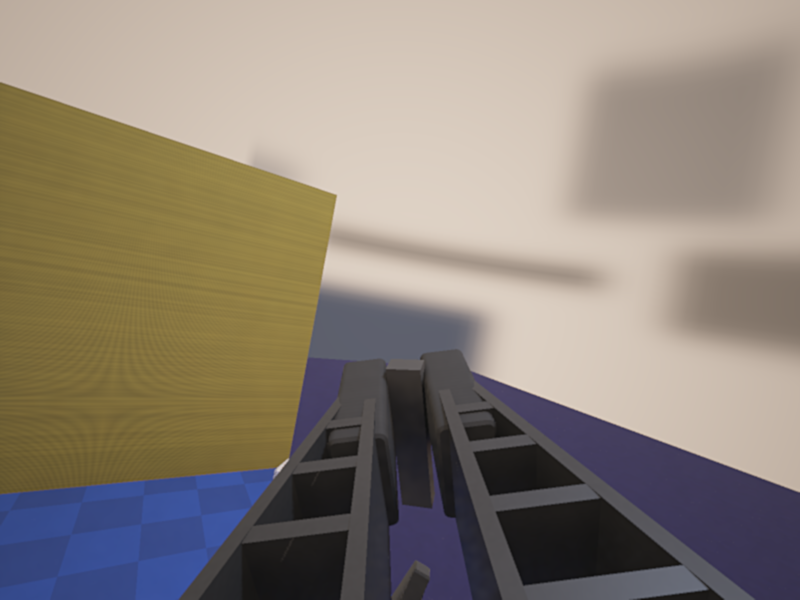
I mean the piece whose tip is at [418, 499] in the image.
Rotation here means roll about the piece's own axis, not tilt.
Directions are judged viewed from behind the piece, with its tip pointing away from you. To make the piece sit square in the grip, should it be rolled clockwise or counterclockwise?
Counterclockwise
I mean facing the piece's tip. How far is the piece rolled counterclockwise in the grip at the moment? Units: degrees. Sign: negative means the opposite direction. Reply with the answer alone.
17
